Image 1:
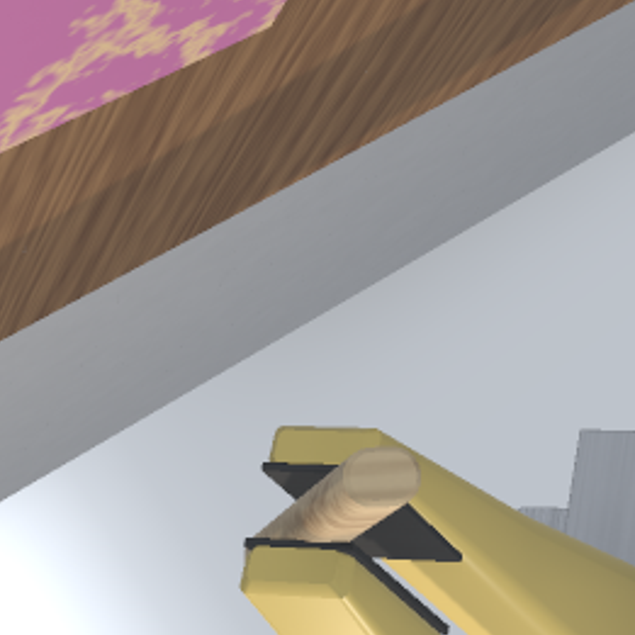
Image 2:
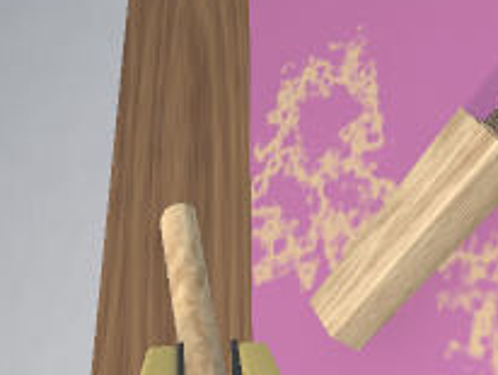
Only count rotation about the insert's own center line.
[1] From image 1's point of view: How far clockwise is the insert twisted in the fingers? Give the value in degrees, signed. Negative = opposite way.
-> -17.1
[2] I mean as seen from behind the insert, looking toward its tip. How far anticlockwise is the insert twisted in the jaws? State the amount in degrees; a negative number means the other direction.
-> -17.1
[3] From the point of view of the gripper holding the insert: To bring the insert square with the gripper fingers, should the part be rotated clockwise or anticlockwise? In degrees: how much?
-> Anticlockwise, 17.1°
